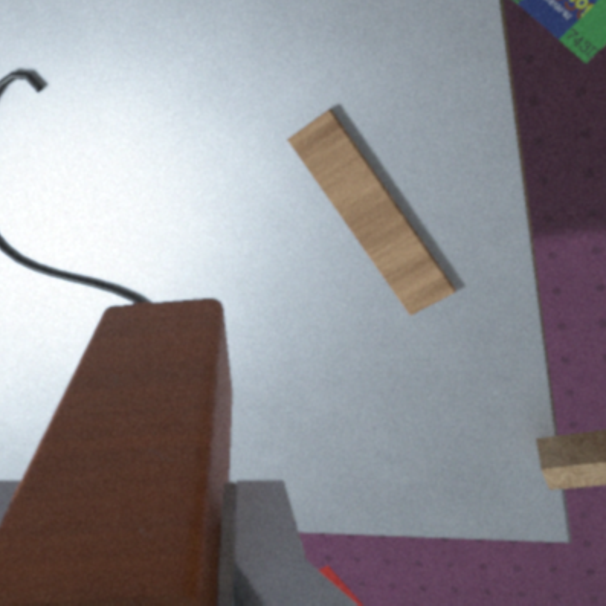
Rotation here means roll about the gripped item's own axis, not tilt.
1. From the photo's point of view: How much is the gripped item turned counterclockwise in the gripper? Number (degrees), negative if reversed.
+5

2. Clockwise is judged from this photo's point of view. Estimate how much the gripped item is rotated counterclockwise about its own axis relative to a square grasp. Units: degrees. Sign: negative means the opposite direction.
+5

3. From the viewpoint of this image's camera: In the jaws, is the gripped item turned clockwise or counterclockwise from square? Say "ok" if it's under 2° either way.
Counterclockwise
